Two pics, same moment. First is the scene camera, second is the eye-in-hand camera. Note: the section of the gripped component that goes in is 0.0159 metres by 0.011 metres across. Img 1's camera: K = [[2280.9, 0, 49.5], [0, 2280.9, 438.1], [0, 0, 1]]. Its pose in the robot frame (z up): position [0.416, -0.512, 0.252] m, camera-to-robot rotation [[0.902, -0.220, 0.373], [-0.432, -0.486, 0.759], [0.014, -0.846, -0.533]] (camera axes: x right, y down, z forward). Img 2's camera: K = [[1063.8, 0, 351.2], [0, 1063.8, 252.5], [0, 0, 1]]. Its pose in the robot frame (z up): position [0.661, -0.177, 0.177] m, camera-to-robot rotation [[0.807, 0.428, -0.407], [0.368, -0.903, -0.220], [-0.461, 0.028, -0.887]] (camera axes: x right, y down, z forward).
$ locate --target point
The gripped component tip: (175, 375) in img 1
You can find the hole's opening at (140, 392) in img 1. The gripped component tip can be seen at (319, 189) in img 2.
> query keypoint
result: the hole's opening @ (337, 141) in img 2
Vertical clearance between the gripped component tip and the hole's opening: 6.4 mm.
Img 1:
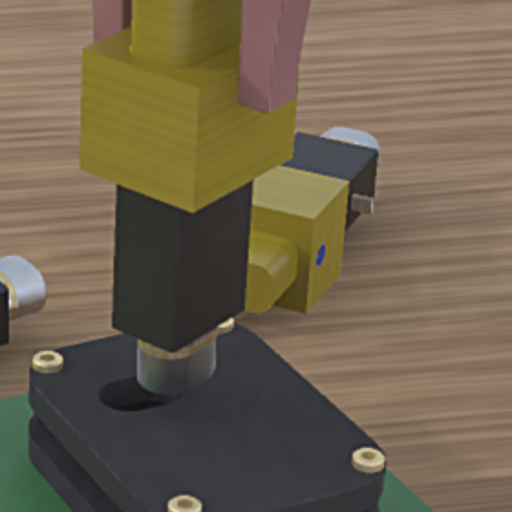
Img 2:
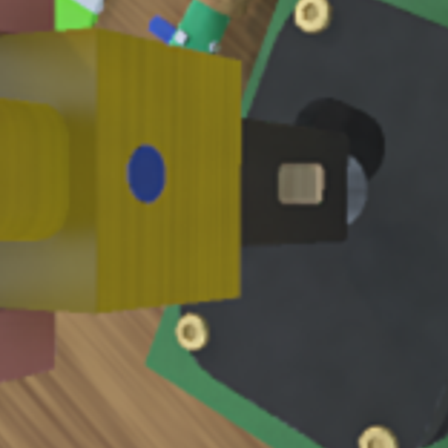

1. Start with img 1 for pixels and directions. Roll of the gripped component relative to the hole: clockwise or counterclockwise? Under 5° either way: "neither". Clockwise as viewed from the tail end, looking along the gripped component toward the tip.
Counterclockwise
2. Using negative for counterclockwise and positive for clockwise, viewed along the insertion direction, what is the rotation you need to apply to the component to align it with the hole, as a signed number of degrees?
+24°
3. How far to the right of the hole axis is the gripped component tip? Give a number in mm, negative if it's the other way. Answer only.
+6.2
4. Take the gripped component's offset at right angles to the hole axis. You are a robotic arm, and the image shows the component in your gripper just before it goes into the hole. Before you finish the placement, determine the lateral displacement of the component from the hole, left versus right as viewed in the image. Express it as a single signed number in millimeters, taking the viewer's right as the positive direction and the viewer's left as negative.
+6.2 mm
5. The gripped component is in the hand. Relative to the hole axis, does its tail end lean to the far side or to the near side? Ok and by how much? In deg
0°
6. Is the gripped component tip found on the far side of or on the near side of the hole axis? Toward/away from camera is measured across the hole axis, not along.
Near side
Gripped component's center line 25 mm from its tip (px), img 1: (182, 251)
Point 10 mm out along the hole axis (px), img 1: (142, 345)
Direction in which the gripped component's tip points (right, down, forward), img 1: [-0.01, 0.85, 0.53]
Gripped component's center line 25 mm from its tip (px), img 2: (220, 184)
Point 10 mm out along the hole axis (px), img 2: (304, 136)
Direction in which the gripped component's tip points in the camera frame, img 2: [0.46, -0.03, 0.89]
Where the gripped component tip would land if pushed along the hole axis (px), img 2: (340, 190)
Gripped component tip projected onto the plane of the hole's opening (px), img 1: (174, 405)
